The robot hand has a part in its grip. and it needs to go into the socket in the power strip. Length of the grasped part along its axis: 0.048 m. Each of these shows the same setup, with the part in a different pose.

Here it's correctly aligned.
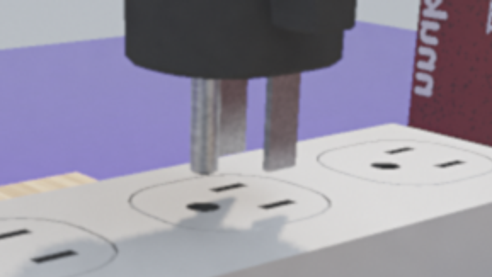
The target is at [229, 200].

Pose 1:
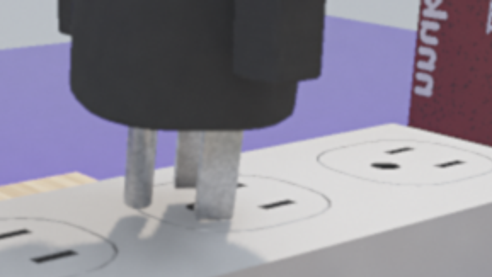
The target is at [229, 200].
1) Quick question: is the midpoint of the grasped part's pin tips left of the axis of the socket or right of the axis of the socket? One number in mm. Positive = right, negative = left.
-9.6
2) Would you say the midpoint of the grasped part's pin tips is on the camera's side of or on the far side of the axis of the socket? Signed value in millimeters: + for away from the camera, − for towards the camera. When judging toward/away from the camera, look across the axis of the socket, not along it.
-6.9
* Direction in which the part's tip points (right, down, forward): [-0.09, 0.83, 0.54]
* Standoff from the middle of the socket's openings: 1.3 mm

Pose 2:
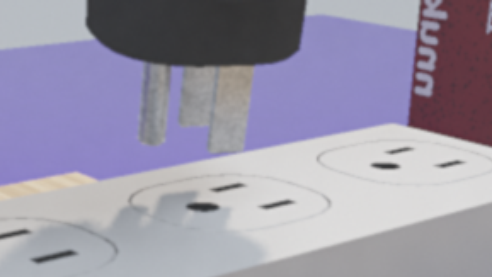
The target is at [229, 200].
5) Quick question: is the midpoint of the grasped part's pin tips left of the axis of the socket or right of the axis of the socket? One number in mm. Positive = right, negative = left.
-8.3
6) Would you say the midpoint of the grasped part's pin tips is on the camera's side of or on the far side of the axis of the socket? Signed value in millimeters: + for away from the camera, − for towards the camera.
8.2
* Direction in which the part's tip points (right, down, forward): [-0.10, 0.83, 0.56]
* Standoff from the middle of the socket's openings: 8.2 mm

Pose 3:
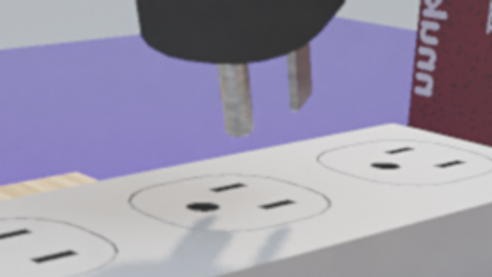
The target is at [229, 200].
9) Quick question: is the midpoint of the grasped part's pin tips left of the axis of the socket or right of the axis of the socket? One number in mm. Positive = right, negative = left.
3.6
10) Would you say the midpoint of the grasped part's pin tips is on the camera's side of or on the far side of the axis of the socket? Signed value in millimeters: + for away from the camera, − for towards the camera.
3.6
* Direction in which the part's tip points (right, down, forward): [0.12, 0.72, 0.68]
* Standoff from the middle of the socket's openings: 13.9 mm

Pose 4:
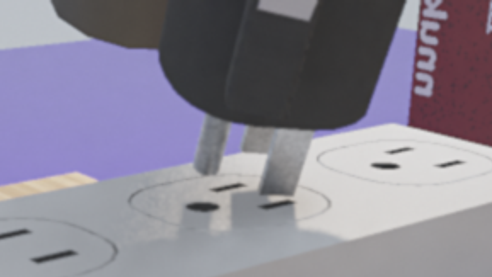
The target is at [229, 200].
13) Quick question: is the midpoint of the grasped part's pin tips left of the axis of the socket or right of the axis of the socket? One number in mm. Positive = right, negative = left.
1.2
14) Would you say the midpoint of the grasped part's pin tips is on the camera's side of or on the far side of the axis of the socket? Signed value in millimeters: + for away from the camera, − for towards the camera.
5.7
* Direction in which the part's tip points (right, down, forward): [-0.20, 0.70, 0.69]
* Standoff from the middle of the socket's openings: 3.5 mm

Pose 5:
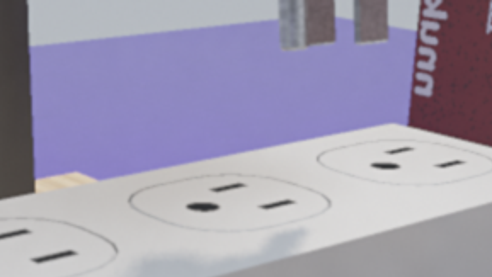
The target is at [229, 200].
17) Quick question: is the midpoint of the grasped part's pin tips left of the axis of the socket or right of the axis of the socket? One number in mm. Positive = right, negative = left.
14.1
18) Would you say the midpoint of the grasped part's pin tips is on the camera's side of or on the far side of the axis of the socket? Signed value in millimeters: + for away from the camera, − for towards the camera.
7.4
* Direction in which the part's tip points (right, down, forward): [0.08, 0.94, 0.33]
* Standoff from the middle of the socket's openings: 24.4 mm

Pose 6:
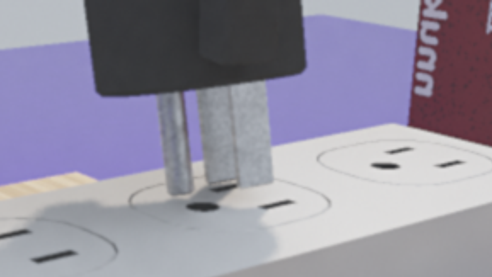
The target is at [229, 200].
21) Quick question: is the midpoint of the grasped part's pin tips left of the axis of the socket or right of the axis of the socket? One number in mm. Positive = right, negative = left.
-3.0
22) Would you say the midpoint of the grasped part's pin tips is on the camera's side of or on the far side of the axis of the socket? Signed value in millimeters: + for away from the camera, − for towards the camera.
2.8
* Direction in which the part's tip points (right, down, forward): [0.11, 0.94, 0.32]
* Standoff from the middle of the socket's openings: 1.3 mm

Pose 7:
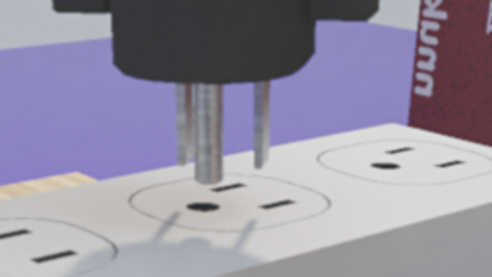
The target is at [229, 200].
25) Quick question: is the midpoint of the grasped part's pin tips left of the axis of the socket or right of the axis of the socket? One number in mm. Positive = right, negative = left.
-2.2
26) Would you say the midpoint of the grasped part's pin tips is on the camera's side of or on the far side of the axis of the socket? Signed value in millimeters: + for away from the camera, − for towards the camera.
-7.2
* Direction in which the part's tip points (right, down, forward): [0.02, 0.89, 0.46]
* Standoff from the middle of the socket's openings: 6.9 mm
